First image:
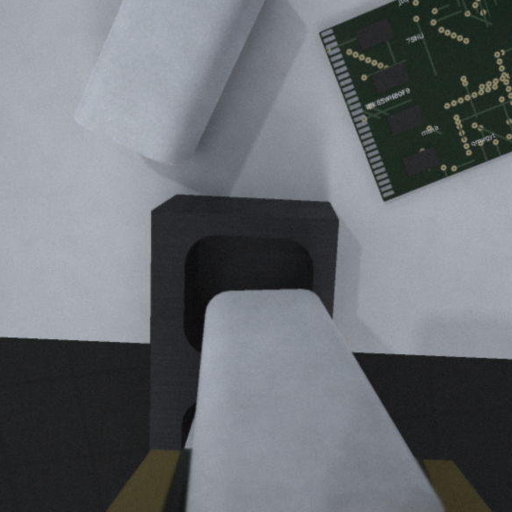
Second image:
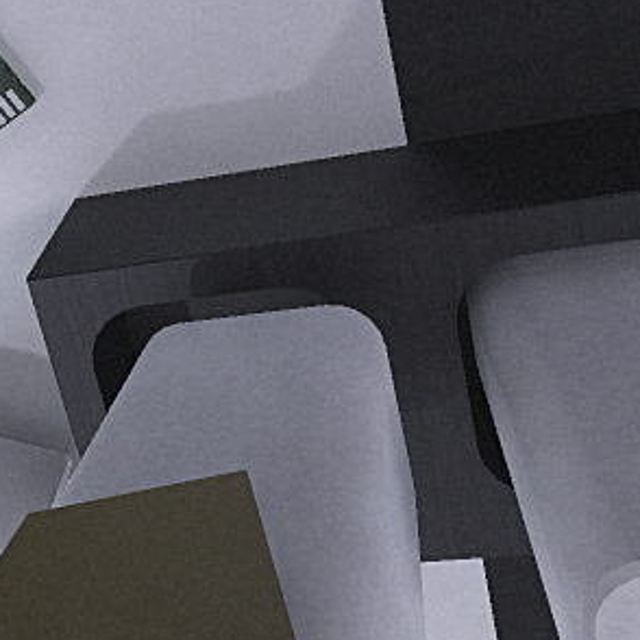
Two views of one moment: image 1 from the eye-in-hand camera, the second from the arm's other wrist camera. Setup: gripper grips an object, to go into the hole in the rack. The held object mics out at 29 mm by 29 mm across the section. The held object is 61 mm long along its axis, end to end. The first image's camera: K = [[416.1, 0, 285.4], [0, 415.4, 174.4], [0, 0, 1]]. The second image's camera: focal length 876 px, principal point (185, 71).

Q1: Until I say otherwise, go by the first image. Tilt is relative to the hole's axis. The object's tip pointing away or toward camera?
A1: away
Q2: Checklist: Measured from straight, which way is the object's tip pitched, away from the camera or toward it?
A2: The tip is pitched 3° away from the camera.
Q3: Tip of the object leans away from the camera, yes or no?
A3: Yes
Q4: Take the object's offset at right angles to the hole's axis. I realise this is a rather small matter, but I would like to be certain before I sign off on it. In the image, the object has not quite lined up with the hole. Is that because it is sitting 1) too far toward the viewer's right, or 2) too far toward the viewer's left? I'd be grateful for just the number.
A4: 1
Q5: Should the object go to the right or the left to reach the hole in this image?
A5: The left
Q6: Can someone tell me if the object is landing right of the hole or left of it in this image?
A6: It's landing right of it.
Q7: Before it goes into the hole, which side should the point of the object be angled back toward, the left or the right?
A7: It should be angled back toward the right.
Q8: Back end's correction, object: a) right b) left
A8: b
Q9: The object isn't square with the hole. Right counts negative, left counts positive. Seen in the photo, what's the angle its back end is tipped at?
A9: -8°
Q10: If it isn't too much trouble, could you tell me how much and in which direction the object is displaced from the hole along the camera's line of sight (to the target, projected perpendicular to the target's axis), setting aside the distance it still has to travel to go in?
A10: 6 mm away from the camera
